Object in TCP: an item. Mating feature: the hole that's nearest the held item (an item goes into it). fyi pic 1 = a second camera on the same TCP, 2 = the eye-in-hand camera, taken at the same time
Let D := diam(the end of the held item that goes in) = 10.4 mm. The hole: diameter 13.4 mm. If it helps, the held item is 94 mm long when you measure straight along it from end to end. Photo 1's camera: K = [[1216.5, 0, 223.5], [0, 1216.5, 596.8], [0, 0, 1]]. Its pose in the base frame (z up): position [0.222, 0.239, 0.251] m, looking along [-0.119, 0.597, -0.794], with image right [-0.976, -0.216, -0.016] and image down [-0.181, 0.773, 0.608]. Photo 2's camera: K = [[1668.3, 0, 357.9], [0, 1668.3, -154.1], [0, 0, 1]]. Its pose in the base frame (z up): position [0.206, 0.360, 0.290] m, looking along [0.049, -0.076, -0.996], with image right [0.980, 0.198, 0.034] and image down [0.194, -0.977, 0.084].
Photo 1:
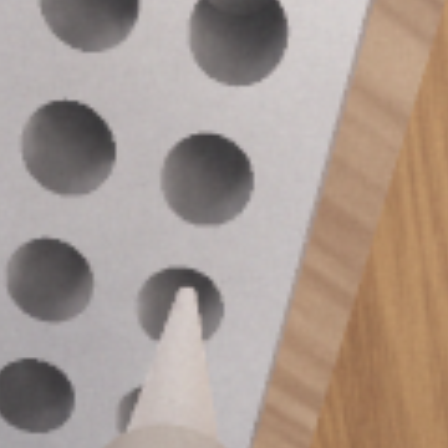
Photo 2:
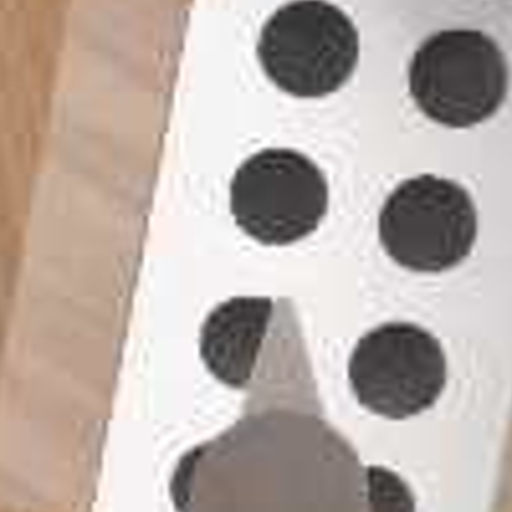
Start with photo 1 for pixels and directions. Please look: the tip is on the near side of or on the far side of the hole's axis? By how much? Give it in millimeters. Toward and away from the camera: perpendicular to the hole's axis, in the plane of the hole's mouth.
0.3 mm to the far side

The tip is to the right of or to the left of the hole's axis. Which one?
Left

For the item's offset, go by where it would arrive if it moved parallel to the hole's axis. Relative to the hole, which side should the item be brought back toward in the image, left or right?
Right
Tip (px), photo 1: (186, 295)
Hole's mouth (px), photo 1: (207, 180)
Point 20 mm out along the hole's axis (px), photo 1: (202, 233)
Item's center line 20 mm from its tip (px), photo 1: (178, 374)
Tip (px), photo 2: (285, 303)
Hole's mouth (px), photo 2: (278, 196)
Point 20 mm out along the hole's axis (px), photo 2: (275, 246)
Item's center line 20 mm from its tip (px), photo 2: (283, 378)
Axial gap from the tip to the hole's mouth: 39.1 mm
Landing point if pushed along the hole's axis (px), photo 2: (288, 195)
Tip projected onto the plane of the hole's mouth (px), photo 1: (197, 181)
